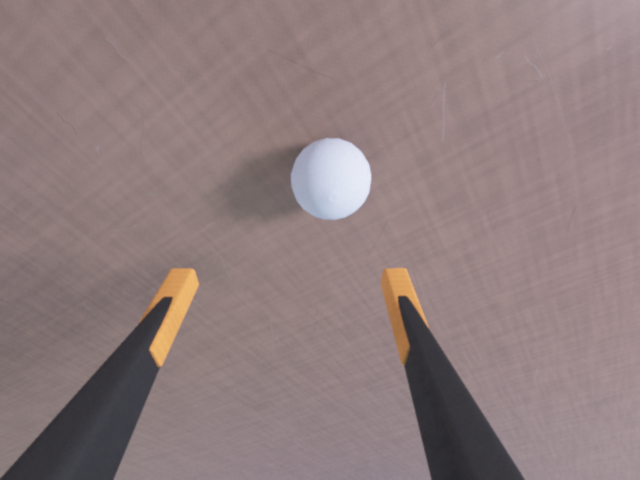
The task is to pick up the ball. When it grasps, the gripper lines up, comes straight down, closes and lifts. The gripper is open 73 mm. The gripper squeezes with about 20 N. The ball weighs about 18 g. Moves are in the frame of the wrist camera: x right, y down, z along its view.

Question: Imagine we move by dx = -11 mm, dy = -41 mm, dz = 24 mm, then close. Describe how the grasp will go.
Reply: A finger hits the ball on the way in.

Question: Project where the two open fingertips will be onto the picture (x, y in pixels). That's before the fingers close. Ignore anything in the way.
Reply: [194, 184] and [348, 185]

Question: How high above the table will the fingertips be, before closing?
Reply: 22 mm

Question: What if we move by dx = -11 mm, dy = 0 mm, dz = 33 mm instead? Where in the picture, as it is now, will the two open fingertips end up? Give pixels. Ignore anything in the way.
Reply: [201, 268] and [345, 268]

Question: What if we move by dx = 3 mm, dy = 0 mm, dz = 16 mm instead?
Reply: [217, 272] and [379, 272]

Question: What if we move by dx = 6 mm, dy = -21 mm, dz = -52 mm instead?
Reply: [126, 212] and [453, 213]

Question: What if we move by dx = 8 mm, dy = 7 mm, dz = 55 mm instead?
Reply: [250, 278] and [375, 277]

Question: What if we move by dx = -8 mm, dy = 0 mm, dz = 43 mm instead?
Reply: [214, 267] and [349, 266]

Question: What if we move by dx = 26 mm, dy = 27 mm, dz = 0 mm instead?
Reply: [261, 345] and [445, 344]

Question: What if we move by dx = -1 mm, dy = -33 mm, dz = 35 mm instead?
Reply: [223, 203] and [365, 203]

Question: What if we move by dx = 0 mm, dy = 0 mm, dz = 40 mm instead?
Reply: [228, 267] and [366, 267]
